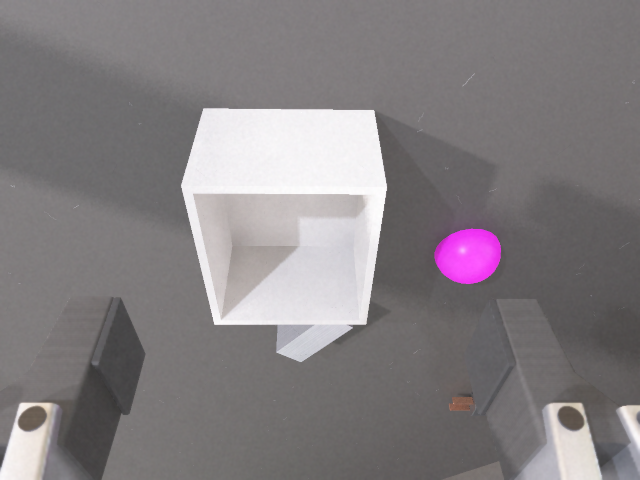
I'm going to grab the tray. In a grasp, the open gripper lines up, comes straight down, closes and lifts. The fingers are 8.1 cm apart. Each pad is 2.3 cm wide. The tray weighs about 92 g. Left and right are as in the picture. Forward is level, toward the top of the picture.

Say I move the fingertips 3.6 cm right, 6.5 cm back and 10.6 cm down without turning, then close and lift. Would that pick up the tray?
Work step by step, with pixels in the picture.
Open fingertips: [301, 218] and [468, 220]
Their height above the table: 4.1 cm
Way in: clear.
The fingers overlap it by 1.8 cm from their tips.
Width at the pads: 0.4 cm
Once gripped, the pads press on it head-on.
Weight: about 92 g
Center of mass: [290, 216], 4.2 cm horizontally from the middle of where it's gripped
The pads can hold that.
Answer: Yes

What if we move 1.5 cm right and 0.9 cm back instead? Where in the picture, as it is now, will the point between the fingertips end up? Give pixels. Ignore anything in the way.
[366, 346]

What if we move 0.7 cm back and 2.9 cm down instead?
[307, 256]
